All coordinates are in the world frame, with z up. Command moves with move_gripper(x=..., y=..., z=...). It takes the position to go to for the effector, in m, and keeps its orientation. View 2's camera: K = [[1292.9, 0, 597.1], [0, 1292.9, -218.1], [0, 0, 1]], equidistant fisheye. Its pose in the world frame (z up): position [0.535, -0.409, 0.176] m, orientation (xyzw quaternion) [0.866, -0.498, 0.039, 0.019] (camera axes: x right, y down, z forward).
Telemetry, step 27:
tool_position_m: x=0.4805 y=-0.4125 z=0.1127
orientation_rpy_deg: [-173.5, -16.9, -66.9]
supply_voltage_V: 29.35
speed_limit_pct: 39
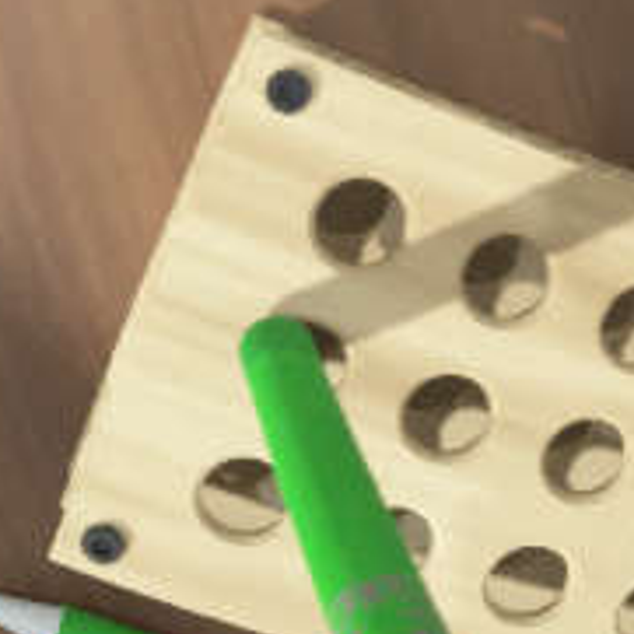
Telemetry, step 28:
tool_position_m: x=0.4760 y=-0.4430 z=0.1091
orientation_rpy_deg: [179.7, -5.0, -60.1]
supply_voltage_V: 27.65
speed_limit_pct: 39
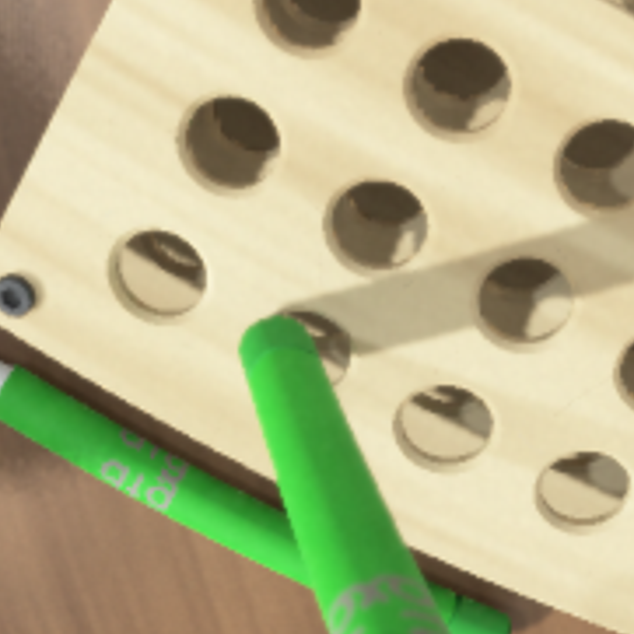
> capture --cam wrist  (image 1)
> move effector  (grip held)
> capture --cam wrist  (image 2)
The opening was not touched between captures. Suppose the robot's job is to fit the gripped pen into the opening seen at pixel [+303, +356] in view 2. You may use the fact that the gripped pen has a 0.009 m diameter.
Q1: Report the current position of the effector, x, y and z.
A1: x=0.4760 y=-0.4430 z=0.1091

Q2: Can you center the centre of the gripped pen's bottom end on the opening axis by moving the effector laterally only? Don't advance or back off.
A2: move_gripper(x=0.4760, y=-0.4467, z=0.1091)

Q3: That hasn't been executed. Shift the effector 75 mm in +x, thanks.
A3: move_gripper(x=0.5510, y=-0.4430, z=0.1091)
